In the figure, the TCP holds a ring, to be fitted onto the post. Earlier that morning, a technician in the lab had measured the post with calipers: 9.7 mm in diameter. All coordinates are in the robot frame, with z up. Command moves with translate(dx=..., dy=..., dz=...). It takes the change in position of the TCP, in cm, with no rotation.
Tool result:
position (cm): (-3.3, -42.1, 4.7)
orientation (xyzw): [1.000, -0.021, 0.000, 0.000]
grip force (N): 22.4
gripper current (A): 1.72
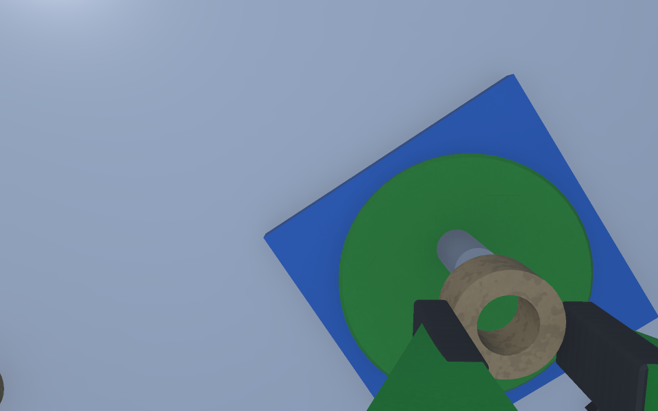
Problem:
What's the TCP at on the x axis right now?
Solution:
-3.3
